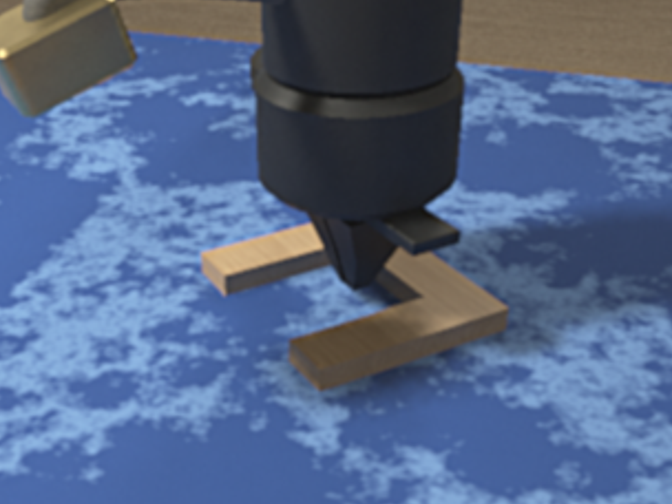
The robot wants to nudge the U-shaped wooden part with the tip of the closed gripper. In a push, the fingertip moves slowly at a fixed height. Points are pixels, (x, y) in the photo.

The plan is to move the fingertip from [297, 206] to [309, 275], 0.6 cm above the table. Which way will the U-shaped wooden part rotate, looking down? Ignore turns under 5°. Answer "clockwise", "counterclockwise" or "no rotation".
counterclockwise
